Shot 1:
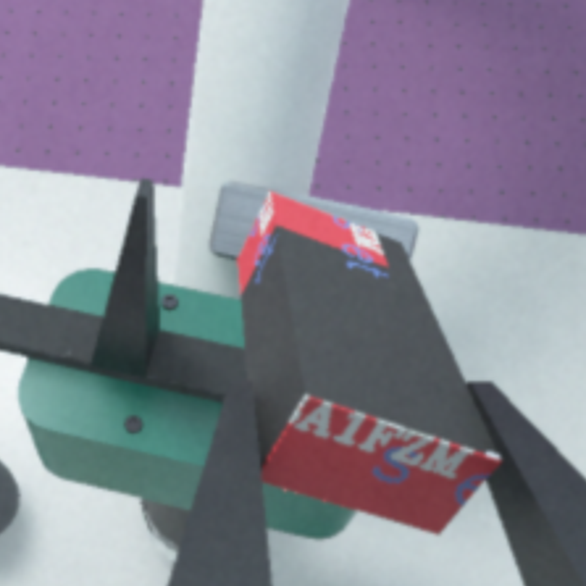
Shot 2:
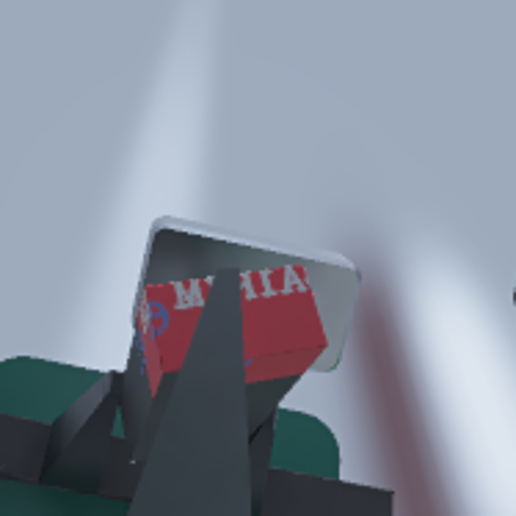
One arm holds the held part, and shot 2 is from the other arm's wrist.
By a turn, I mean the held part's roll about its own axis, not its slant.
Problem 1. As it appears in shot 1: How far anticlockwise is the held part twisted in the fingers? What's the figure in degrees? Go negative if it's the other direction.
-22
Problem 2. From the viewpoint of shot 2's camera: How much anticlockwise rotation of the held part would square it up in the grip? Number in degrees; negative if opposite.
-22
